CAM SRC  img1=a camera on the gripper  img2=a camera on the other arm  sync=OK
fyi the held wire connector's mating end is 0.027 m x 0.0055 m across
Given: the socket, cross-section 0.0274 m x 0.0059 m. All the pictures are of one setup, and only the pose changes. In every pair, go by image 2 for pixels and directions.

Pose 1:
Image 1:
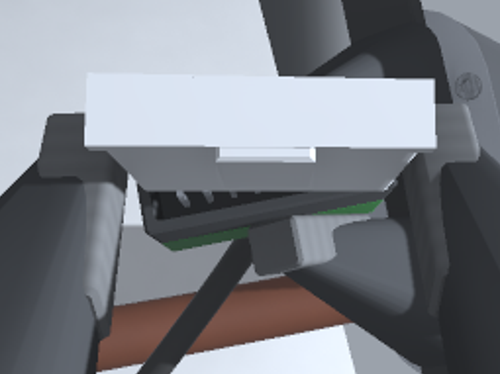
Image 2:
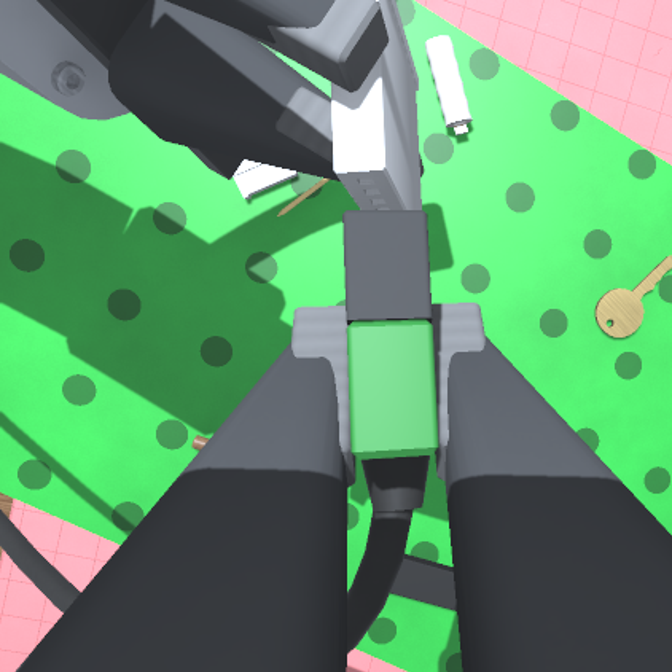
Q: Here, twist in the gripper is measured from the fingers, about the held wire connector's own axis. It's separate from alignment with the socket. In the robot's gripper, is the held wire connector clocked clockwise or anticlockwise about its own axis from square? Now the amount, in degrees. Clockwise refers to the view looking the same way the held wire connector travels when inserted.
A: 2° clockwise
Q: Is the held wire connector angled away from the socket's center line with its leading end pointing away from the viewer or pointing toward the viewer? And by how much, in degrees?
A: 0°
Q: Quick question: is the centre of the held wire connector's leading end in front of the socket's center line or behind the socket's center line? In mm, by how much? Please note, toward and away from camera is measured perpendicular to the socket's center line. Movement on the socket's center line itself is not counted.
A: 0.0 mm
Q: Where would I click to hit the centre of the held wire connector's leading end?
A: (385, 214)

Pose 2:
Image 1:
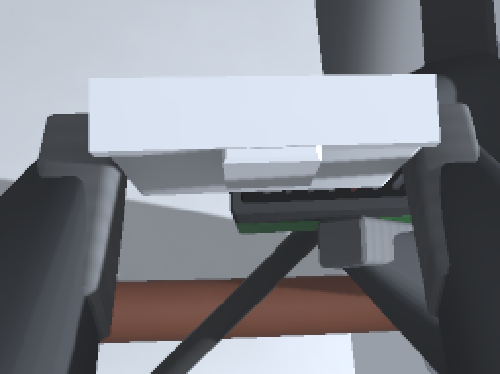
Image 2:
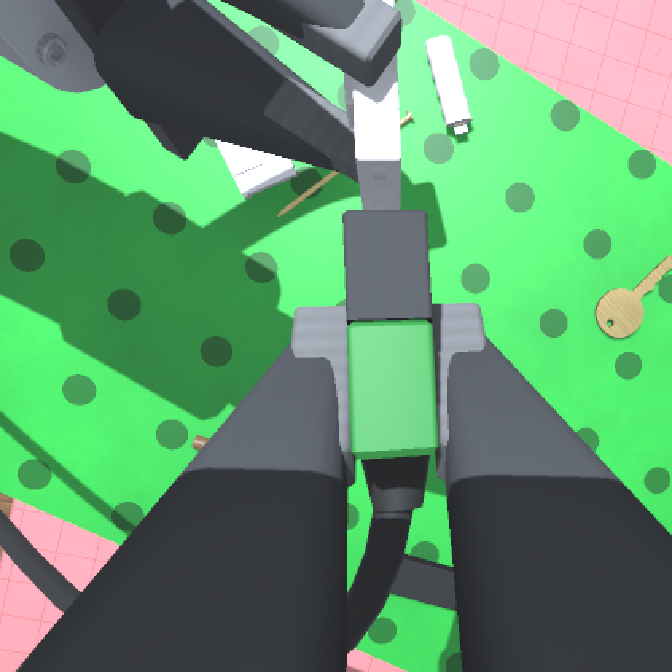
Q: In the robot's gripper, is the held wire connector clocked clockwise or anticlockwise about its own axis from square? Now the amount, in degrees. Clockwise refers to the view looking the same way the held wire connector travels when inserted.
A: 0°
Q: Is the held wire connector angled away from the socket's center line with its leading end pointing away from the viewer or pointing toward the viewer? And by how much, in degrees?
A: 2° away
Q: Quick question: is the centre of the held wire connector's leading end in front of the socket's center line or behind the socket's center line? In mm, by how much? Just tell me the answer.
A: 10.5 mm behind
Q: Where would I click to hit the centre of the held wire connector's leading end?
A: (381, 197)

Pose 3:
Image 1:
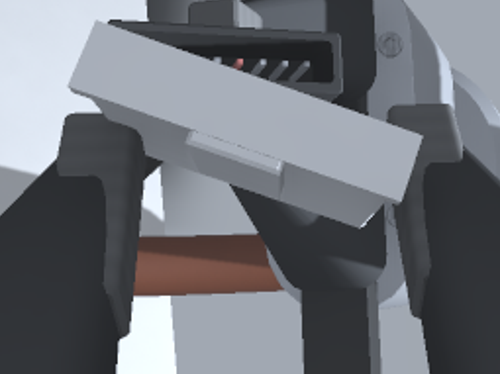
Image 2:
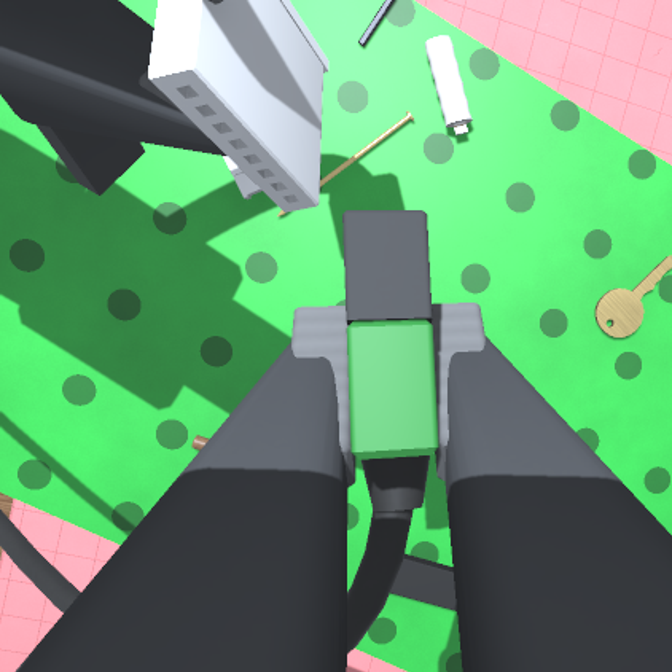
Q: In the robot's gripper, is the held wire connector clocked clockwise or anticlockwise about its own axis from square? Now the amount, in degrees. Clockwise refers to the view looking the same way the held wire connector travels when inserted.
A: 22° clockwise
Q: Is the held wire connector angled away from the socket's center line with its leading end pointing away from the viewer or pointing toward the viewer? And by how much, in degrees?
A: 12° toward
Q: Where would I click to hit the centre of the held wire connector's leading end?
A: (245, 151)

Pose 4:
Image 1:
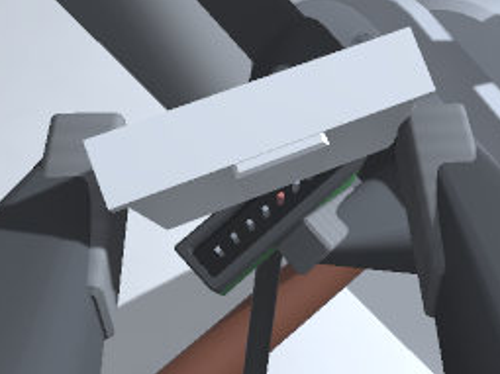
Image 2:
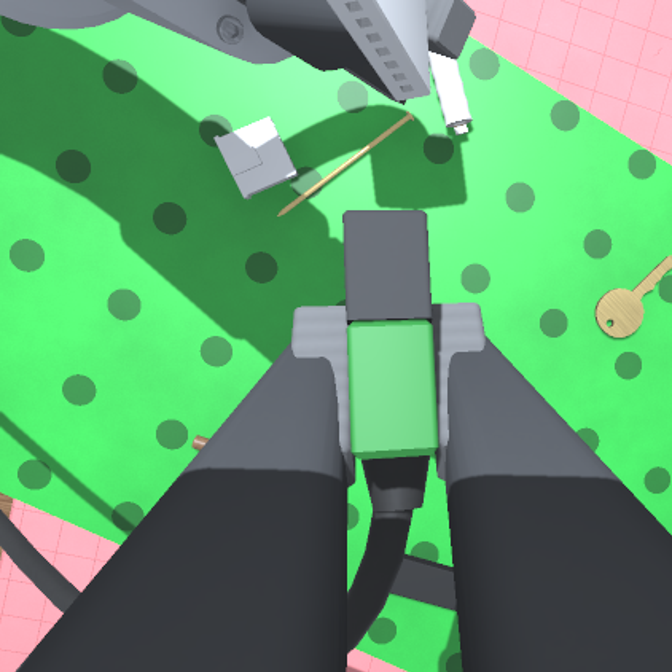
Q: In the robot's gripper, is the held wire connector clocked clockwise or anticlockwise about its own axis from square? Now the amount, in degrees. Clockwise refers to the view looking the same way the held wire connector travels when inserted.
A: 18° anticlockwise
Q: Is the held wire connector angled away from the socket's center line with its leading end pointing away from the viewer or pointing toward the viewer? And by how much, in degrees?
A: 2° toward
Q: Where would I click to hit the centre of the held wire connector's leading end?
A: (378, 44)

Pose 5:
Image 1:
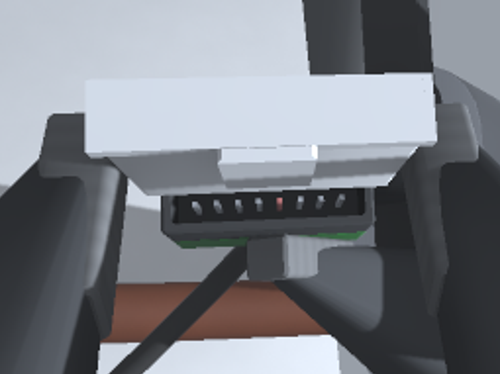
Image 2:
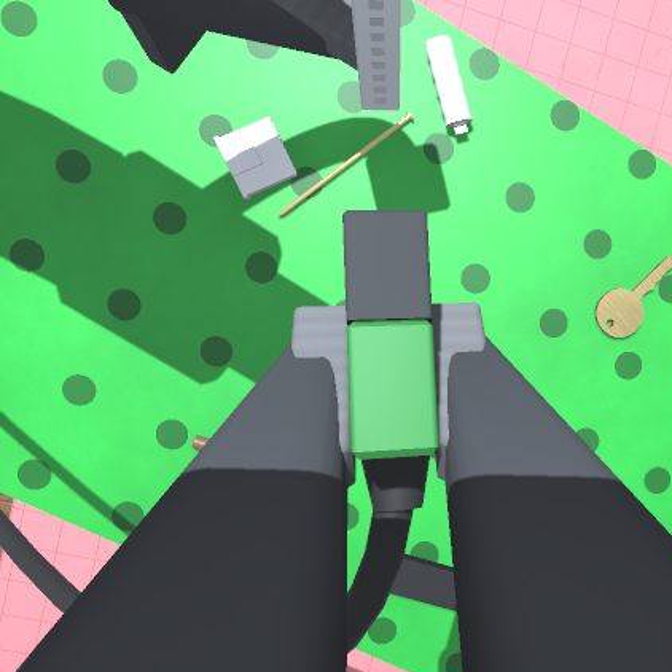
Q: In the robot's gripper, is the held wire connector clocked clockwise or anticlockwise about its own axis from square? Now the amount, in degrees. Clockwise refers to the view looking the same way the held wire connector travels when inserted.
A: 0°
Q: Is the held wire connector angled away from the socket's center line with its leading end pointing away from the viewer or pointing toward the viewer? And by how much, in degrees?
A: 0°
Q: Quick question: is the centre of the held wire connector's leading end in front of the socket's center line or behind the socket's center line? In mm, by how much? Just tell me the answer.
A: 0.0 mm
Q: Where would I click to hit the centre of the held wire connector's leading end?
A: (378, 58)

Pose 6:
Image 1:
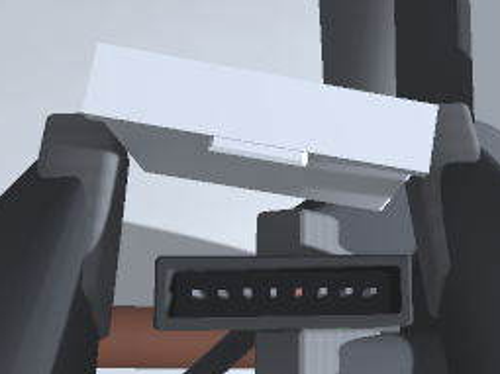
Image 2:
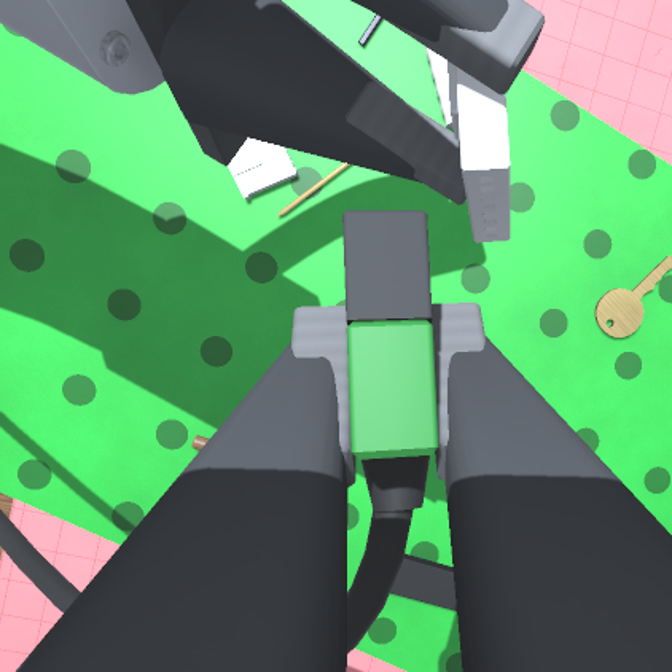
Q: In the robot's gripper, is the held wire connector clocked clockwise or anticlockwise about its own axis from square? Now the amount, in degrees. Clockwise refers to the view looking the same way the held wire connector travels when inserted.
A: 12° clockwise
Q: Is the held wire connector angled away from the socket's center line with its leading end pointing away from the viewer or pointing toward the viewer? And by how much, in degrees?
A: 0°
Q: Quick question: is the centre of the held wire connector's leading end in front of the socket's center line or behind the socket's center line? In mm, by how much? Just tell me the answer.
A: 3.3 mm behind
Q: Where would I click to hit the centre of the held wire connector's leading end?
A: (489, 210)
